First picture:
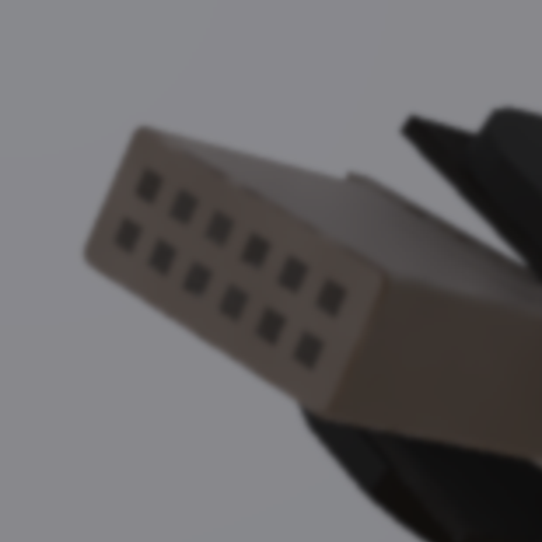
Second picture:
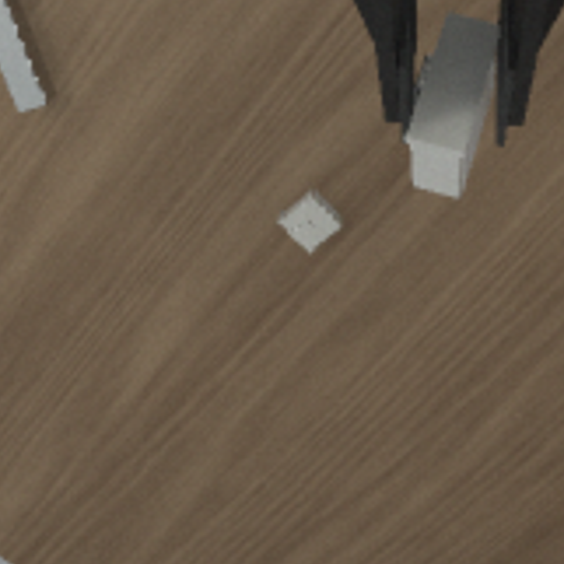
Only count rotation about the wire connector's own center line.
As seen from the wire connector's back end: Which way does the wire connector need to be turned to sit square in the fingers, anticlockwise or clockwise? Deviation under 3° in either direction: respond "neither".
Anticlockwise

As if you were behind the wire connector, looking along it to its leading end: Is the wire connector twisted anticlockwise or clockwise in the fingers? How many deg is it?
Clockwise, 14.2°
